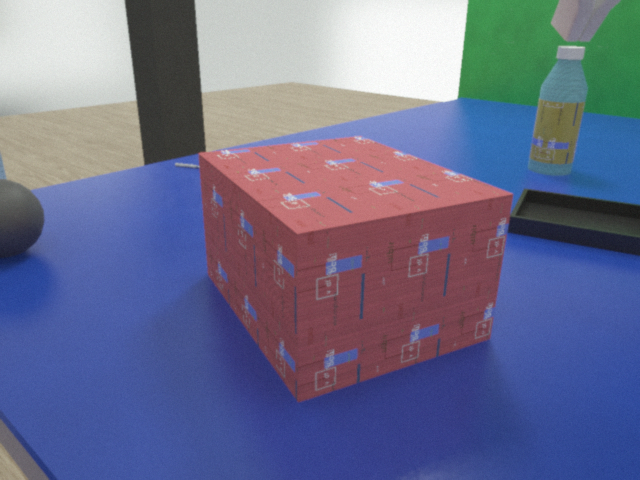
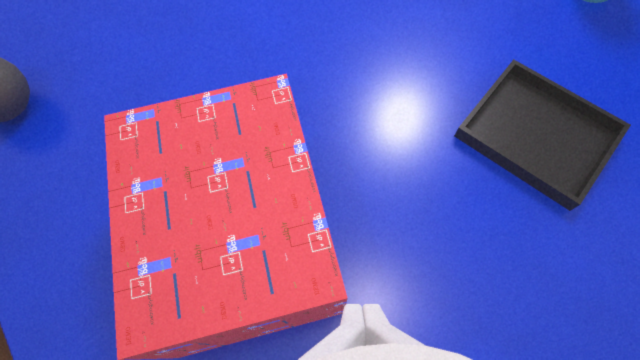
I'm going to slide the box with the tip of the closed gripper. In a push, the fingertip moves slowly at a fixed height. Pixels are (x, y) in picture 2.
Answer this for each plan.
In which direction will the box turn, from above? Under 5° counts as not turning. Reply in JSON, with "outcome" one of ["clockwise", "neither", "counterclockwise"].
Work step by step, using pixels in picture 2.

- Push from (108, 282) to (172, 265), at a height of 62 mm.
Center of mass: (230, 219)
Looking along the push, its line passes 28 mm right of the center of mass.
Pushing on the right turns it counterclockwise.
Answer: {"outcome": "counterclockwise"}
